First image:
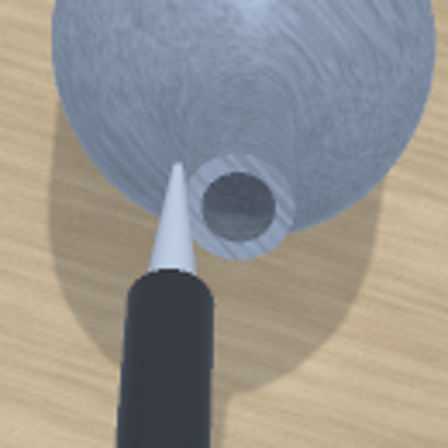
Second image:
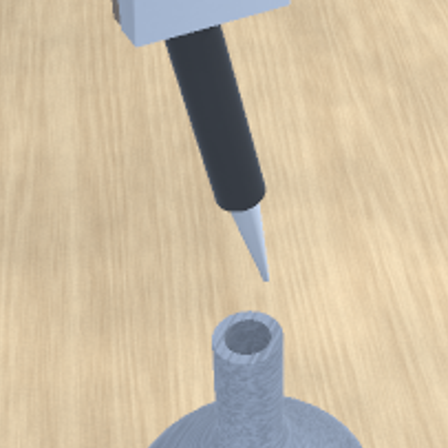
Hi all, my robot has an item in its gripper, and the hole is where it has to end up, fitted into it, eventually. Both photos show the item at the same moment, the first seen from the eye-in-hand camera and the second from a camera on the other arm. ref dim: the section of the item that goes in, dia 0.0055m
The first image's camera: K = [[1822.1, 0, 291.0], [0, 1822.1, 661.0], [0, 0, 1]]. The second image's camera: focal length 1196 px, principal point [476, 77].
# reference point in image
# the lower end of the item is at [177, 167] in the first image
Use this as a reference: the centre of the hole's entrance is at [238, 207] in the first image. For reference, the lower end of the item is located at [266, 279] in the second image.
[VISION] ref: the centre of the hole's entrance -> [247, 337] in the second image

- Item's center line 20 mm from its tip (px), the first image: [171, 287]
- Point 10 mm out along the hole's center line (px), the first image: [237, 247]
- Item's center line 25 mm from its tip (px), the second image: [237, 183]
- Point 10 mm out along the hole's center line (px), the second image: [246, 296]
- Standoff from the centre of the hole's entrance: 5.2 mm
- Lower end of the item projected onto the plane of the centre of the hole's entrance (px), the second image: [266, 300]
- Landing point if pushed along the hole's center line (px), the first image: [179, 147]
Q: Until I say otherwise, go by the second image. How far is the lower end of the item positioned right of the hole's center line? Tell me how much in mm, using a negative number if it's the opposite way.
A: 3.5
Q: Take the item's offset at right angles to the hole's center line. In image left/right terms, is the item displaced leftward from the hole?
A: No
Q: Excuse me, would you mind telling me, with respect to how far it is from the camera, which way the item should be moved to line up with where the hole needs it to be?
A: Nearer the camera
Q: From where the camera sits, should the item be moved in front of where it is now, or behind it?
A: in front
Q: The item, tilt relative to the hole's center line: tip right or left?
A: Right
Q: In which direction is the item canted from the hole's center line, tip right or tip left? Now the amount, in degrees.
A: 10.2° right
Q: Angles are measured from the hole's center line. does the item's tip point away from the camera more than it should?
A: yes
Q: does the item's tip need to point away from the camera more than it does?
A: no
